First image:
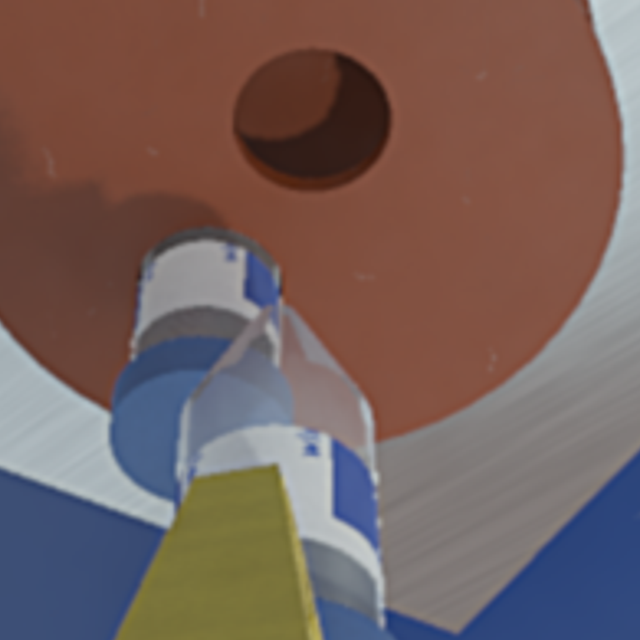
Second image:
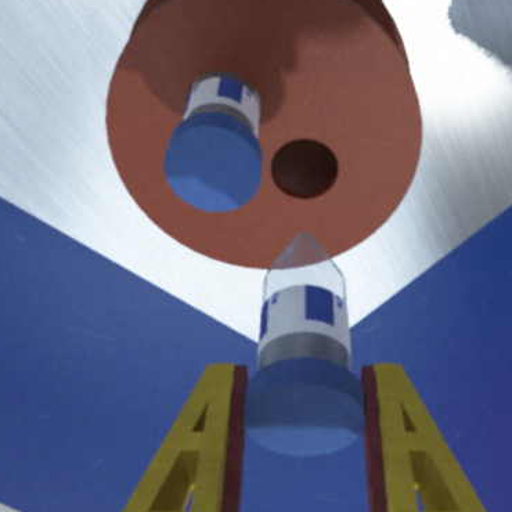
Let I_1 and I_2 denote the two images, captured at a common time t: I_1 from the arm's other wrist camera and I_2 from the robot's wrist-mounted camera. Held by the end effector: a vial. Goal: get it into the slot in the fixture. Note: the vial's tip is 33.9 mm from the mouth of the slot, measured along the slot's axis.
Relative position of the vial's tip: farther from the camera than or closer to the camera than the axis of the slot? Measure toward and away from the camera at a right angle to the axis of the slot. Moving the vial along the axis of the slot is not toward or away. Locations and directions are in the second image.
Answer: Closer
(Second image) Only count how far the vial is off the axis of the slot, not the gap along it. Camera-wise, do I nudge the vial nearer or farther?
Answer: farther
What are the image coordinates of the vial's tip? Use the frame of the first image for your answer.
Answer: (277, 322)
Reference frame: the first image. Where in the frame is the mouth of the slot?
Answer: (312, 123)
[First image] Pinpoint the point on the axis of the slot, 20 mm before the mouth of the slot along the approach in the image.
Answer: (314, 229)
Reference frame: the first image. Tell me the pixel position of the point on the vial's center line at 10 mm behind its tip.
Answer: (276, 391)
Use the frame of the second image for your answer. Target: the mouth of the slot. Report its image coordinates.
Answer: (304, 170)
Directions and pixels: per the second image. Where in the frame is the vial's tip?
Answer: (304, 240)
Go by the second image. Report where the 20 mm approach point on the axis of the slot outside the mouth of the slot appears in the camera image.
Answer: (304, 216)
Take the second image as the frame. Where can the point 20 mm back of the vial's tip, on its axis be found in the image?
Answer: (304, 303)
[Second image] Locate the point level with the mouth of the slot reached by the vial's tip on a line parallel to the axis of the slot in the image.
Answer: (304, 156)
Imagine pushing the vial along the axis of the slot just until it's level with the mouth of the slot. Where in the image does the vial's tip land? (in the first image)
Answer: (278, 130)
